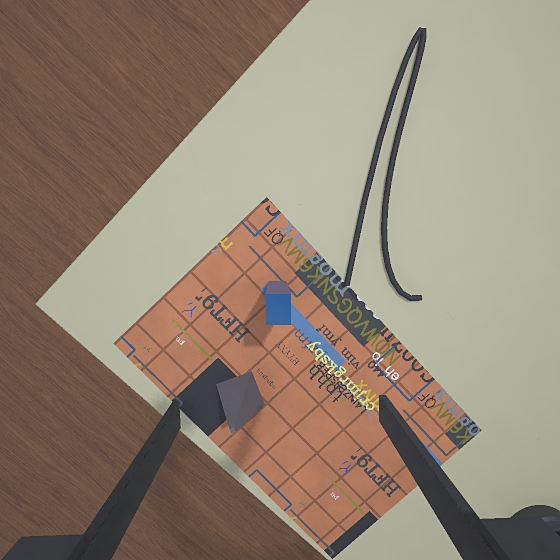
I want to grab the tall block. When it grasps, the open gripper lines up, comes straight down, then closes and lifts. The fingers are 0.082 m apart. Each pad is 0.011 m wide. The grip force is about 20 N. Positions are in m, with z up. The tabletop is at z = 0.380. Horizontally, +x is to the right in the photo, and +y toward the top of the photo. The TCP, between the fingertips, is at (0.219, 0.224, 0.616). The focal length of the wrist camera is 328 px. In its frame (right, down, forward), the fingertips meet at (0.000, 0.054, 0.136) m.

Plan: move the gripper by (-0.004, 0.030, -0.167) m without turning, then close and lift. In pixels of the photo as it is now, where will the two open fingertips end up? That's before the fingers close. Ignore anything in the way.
(227, 291) and (317, 288)

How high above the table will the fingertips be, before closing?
0.069 m

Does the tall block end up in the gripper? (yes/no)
yes

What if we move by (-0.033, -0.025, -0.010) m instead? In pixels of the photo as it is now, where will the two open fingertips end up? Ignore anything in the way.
(113, 457) and (296, 450)

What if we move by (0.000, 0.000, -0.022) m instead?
(193, 391) and (364, 385)
